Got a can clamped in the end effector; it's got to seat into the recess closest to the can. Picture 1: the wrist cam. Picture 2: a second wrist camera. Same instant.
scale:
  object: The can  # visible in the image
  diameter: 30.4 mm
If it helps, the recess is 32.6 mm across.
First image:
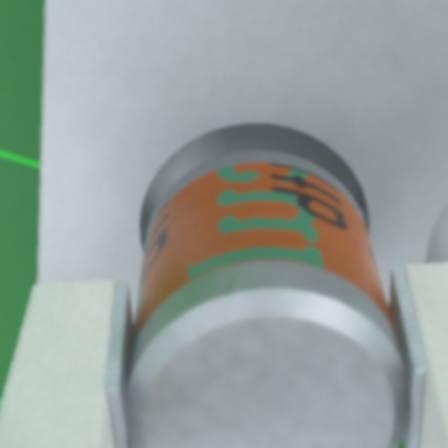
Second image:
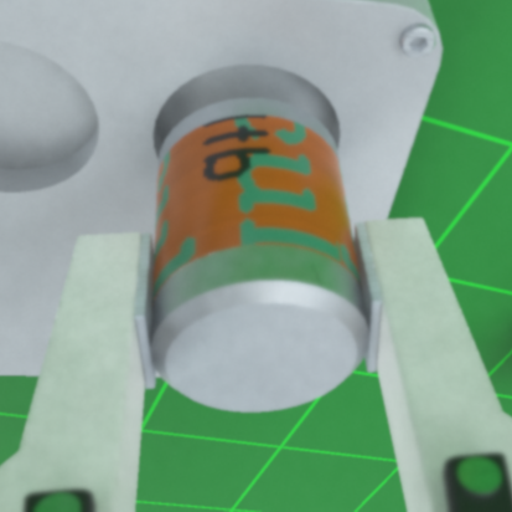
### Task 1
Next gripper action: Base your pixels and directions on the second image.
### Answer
It's lined up and straight, so push it straight in.
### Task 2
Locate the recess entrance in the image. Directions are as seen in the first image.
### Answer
(256, 230)
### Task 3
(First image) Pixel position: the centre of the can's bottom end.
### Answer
(257, 247)
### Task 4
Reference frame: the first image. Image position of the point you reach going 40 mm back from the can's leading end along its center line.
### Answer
(270, 419)
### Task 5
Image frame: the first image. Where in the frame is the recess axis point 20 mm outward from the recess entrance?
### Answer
(261, 301)
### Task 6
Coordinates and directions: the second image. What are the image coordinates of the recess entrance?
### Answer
(248, 140)
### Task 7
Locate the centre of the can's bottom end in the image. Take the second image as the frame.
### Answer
(249, 160)
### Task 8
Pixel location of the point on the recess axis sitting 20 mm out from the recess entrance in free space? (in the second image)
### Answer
(253, 223)
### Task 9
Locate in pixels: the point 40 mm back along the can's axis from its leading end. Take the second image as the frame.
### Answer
(262, 356)
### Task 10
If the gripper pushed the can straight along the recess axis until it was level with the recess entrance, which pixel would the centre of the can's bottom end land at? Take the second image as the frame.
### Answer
(247, 140)
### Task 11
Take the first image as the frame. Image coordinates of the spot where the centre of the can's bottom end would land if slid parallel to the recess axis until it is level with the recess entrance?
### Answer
(256, 230)
